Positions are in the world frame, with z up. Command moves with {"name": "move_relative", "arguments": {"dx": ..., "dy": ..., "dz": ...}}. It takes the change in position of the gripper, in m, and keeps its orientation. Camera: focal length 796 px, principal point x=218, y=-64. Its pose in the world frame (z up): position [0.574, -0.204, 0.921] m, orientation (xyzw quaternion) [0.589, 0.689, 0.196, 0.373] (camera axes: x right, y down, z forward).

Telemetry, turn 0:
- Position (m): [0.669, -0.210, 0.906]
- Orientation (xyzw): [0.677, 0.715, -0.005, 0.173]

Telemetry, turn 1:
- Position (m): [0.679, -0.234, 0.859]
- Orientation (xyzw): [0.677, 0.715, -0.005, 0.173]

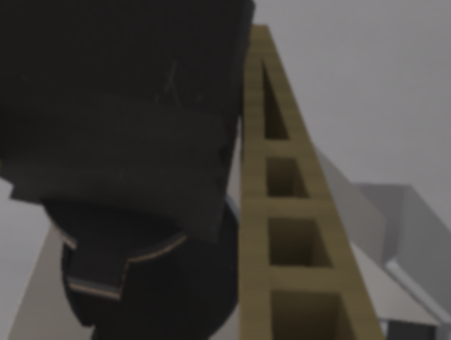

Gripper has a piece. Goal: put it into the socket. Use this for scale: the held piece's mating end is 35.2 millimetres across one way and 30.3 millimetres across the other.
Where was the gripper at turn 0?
[0.669, -0.210, 0.906]

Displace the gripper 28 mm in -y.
{"name": "move_relative", "arguments": {"dx": 0.000, "dy": -0.028, "dz": 0.000}}

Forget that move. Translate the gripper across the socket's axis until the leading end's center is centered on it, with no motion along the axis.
{"name": "move_relative", "arguments": {"dx": 0.001, "dy": 0.005, "dz": 0.005}}
